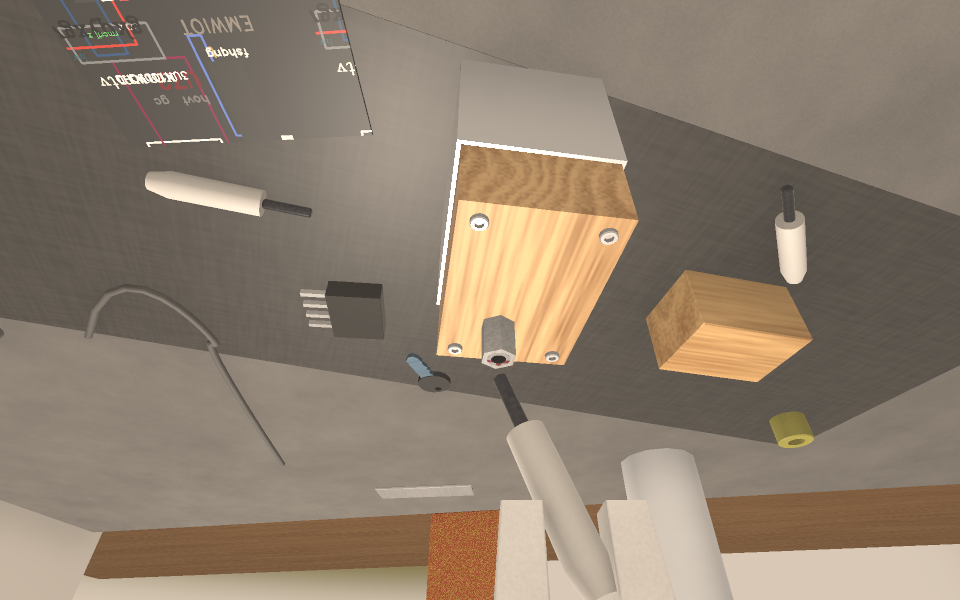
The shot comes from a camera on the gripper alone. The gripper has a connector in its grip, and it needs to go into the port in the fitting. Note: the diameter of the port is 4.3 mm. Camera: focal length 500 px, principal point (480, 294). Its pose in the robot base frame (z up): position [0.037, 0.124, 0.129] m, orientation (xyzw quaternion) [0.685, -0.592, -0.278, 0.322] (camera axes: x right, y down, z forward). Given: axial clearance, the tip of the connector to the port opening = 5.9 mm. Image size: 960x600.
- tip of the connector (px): (499, 376)
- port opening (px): (498, 359)
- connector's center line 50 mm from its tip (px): (585, 561)
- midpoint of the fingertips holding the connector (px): (570, 507)
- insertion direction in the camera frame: [0.00, -0.77, 0.64]
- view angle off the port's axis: 58°
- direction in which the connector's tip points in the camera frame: [-0.34, -0.67, 0.67]

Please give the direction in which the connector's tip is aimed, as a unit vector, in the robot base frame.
[-0.14, 0.32, -0.94]

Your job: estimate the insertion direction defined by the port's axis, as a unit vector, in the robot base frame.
[0.00, 0.00, -1.00]

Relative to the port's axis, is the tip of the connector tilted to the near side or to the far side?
far side

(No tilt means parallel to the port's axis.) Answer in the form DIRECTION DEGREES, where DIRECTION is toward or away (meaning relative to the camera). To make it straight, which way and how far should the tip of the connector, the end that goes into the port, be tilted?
toward 4

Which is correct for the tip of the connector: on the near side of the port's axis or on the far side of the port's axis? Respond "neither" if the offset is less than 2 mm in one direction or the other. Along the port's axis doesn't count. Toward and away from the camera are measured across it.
neither

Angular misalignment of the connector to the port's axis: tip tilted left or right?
left

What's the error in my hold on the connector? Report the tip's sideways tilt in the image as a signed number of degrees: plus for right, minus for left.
-20°
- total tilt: 20°
